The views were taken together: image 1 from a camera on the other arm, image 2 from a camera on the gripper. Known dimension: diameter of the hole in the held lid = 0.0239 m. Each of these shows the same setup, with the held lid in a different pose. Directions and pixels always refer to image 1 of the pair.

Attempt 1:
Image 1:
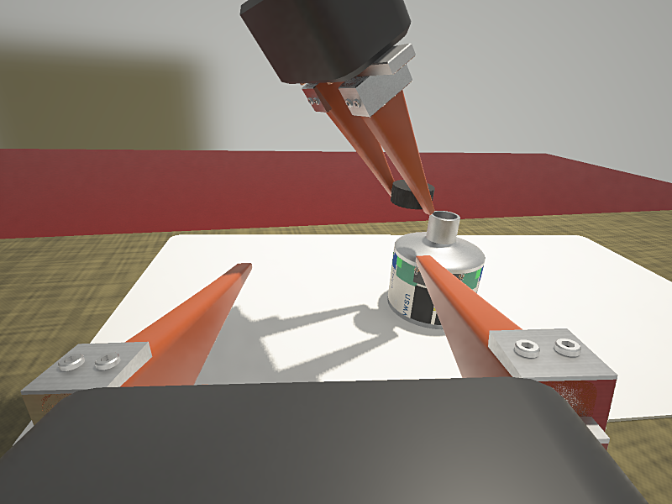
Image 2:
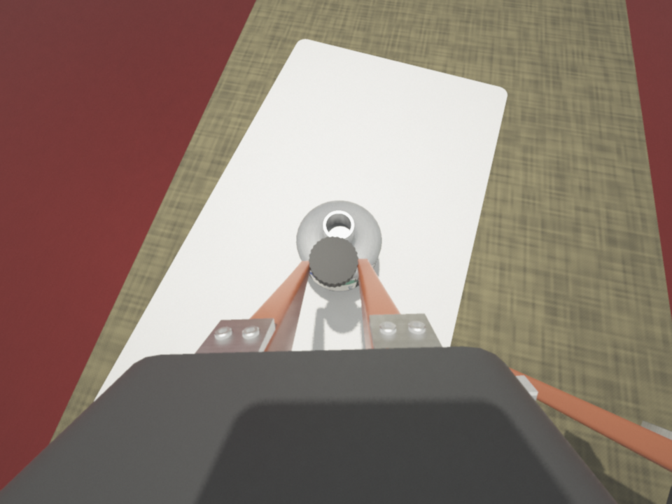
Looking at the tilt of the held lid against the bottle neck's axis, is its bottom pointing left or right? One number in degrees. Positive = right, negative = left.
-2
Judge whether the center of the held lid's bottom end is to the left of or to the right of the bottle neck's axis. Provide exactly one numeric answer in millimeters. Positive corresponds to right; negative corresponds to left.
-26
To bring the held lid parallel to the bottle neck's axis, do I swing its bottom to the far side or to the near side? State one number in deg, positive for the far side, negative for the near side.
-2
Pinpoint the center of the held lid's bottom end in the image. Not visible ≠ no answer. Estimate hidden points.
(410, 202)
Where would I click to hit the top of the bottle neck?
(445, 215)
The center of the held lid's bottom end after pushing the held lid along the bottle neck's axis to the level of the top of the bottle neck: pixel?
(408, 218)

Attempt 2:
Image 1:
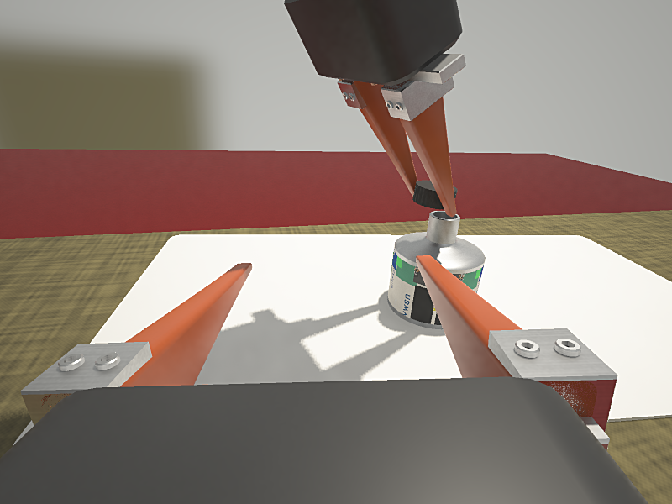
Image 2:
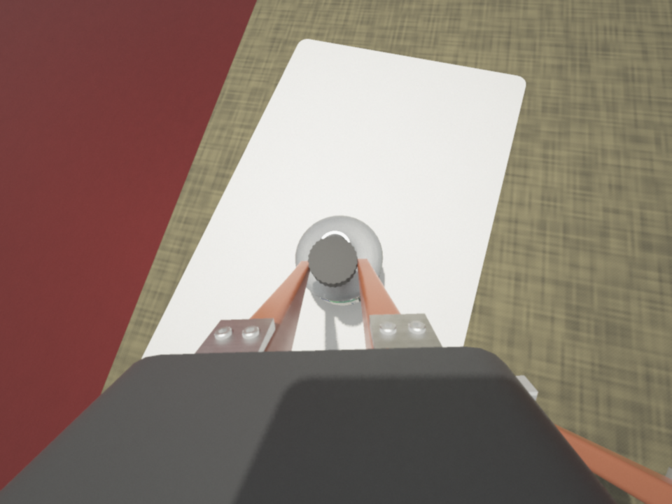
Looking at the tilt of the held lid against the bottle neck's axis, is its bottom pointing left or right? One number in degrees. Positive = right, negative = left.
-3
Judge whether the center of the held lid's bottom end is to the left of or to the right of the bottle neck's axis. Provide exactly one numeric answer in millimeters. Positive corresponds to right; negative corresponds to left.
-10
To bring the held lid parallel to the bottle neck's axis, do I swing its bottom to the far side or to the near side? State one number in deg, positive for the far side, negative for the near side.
0
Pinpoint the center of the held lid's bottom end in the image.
(432, 202)
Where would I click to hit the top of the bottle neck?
(445, 215)
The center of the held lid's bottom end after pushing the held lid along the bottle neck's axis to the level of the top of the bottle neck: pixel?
(430, 217)

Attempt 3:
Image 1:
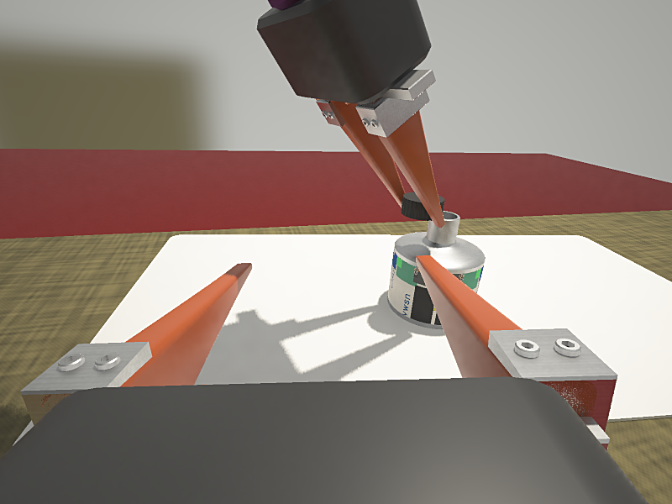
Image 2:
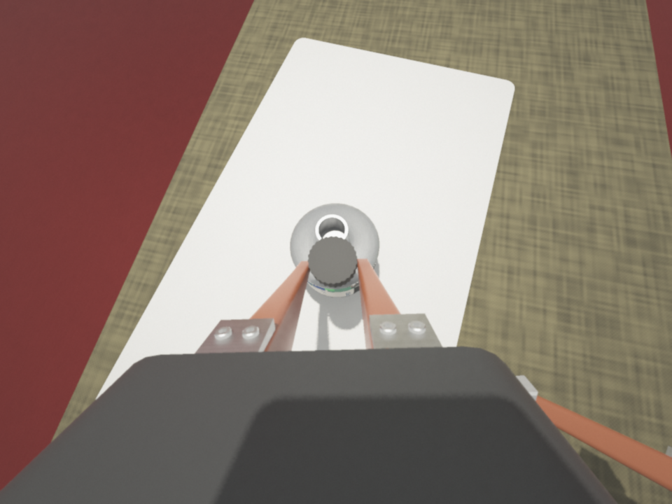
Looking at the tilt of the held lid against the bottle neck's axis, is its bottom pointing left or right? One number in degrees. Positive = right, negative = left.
1
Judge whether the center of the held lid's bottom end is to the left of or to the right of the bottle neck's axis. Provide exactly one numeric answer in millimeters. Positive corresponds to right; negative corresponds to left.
-17
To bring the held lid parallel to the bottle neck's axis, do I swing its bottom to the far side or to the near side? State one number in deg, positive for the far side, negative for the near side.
1
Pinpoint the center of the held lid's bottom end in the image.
(421, 214)
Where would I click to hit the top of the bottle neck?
(445, 215)
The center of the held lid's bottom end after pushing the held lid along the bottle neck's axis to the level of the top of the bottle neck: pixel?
(420, 219)

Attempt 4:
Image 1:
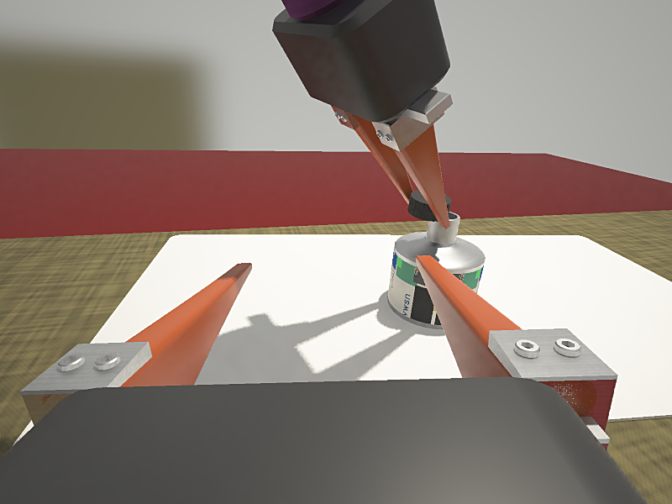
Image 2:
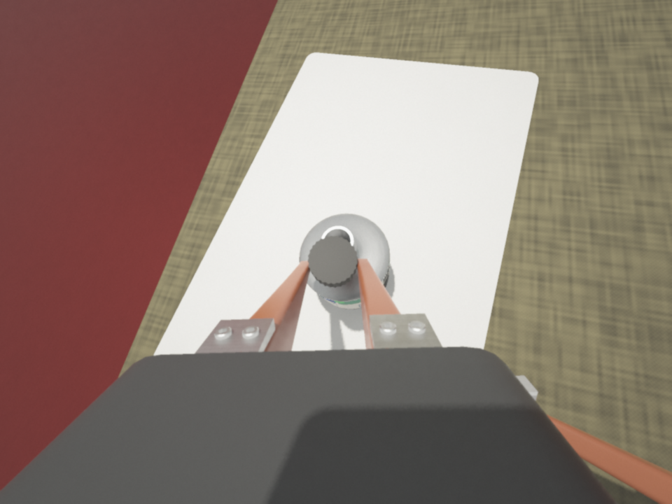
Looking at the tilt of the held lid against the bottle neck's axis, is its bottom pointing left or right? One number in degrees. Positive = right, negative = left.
-3
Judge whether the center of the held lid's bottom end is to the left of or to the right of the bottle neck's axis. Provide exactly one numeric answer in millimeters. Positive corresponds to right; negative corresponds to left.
-13
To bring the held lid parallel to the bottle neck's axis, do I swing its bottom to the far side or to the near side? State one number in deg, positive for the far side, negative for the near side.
-6
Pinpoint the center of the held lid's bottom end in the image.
(427, 212)
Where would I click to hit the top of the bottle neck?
(445, 215)
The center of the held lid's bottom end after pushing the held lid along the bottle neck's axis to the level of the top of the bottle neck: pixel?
(426, 217)

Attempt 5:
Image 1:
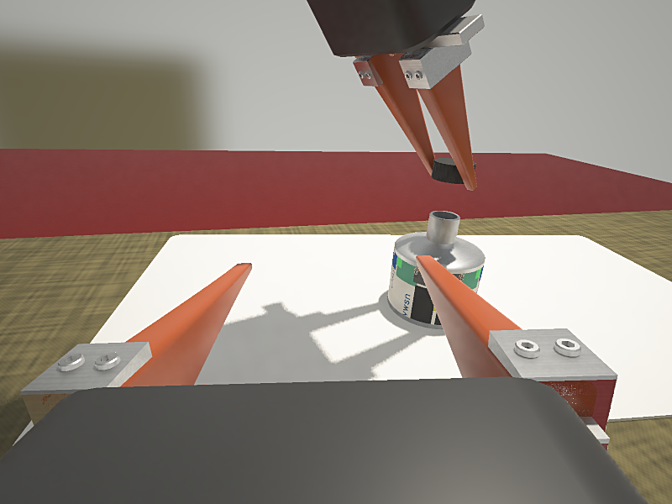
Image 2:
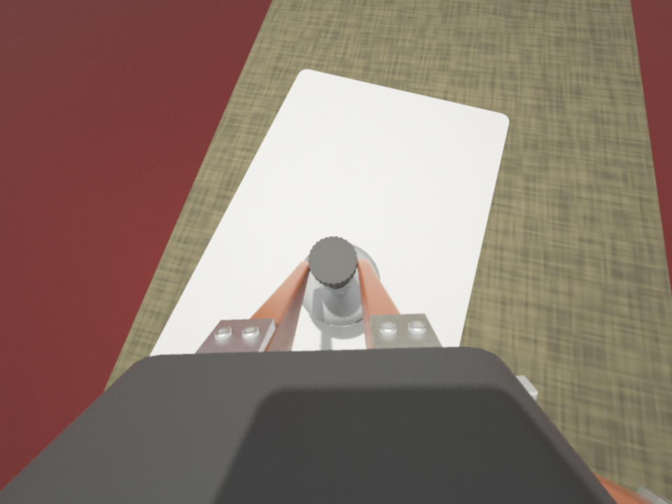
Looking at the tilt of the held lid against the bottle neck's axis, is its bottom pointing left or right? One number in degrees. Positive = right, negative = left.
0
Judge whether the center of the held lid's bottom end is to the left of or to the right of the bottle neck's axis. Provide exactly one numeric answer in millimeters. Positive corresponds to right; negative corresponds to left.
0
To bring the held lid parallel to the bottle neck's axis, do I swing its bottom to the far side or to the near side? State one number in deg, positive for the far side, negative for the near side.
0
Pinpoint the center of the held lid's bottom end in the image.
(451, 178)
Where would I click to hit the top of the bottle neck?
(445, 215)
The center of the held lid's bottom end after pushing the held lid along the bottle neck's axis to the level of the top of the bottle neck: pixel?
(445, 215)

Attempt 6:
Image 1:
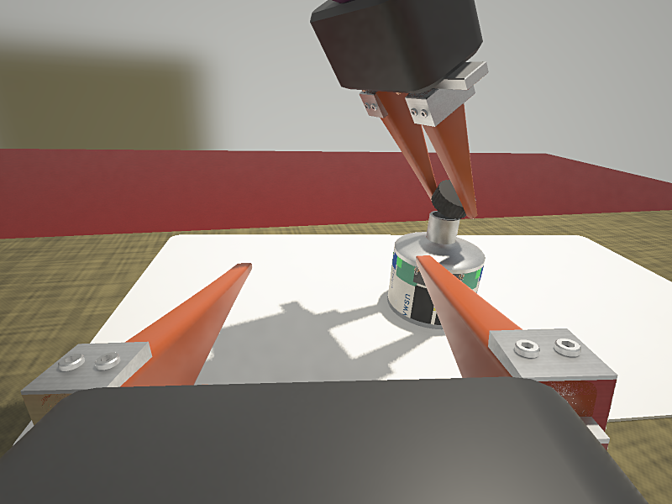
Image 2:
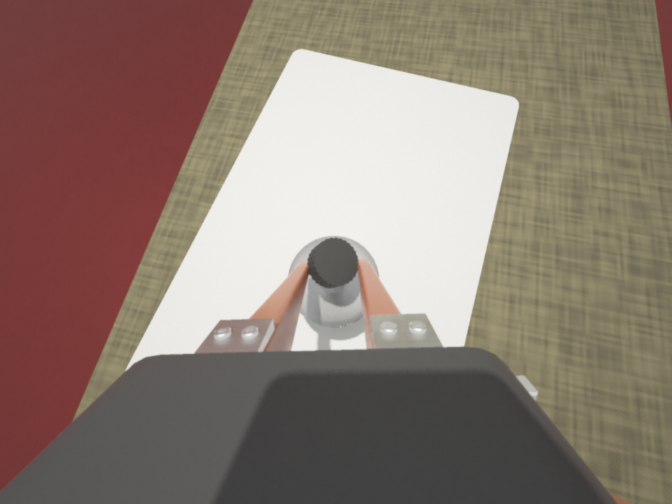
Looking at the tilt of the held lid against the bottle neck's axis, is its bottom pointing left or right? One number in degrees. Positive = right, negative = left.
-19
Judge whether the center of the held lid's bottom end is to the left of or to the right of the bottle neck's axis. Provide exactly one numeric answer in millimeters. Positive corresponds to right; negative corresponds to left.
2
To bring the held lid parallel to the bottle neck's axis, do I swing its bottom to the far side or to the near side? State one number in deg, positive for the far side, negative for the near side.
-21
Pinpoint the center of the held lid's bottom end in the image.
(449, 205)
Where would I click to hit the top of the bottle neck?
(445, 215)
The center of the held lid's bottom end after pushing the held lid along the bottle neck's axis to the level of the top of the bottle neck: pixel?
(447, 214)
